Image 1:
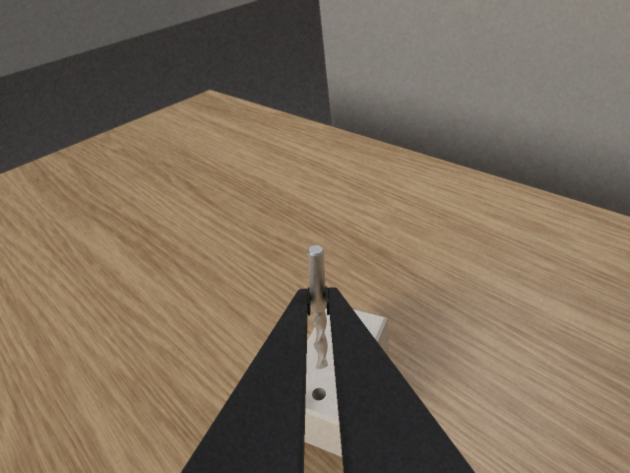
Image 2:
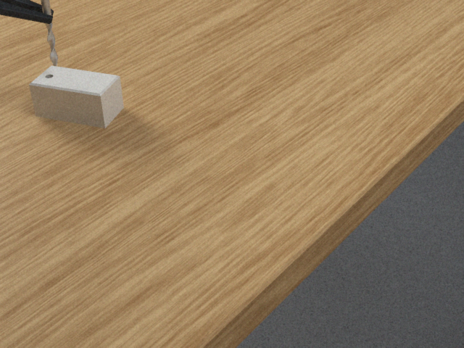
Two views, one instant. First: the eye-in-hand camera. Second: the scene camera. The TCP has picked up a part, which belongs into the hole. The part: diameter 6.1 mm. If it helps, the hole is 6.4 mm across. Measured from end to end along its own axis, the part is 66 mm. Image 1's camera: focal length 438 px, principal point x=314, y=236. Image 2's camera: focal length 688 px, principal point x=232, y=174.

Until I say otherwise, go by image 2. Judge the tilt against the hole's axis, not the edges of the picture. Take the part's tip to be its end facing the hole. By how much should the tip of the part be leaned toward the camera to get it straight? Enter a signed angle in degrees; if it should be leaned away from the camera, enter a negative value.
5°
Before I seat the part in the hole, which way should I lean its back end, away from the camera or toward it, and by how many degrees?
Away from the camera, by 5 degrees.
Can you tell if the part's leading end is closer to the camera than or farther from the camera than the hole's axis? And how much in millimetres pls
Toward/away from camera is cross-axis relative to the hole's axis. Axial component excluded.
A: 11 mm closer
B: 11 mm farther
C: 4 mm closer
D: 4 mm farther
C
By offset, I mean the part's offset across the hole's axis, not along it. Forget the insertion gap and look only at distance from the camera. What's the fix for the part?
Move it away from the camera.
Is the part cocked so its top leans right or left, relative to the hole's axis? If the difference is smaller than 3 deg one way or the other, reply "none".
none
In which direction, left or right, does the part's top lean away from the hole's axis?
right
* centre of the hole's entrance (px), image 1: x=318, y=394
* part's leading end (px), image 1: x=321, y=366
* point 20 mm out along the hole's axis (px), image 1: x=313, y=367
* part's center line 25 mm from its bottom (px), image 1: x=319, y=327
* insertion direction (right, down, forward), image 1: [0.12, 0.78, 0.61]
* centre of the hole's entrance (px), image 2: x=49, y=76
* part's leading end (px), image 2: x=54, y=64
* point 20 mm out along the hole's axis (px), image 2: x=44, y=53
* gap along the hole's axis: 11 mm
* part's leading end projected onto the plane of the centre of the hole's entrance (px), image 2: x=57, y=77
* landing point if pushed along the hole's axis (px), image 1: x=324, y=380
